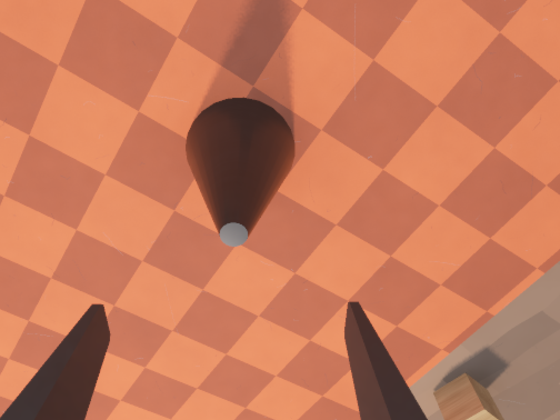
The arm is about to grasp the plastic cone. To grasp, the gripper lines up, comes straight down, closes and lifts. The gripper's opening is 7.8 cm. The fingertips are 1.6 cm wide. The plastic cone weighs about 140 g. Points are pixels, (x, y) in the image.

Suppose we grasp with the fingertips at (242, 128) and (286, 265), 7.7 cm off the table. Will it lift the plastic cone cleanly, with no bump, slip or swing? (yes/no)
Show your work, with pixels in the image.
Way in: clear.
The fingers overlap it by 1.6 cm from their tips.
They meet a corner or a slope.
That's too steep for friction to hold.
Answer: no
